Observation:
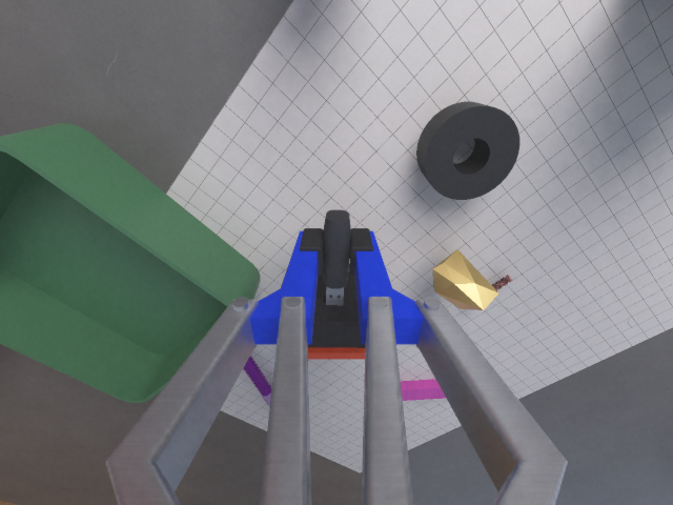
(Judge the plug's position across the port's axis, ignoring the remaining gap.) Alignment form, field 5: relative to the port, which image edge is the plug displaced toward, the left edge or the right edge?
Right edge
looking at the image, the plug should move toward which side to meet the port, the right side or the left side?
the left side
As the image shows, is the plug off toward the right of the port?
Yes
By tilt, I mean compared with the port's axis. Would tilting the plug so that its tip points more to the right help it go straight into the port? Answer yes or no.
yes
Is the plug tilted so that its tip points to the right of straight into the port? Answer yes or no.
no
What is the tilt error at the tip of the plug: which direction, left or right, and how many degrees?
Left, 2°
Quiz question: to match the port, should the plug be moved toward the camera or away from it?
Away from it
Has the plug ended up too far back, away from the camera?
No
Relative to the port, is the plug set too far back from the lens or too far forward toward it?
Too far forward toward the lens, 2.7 mm.
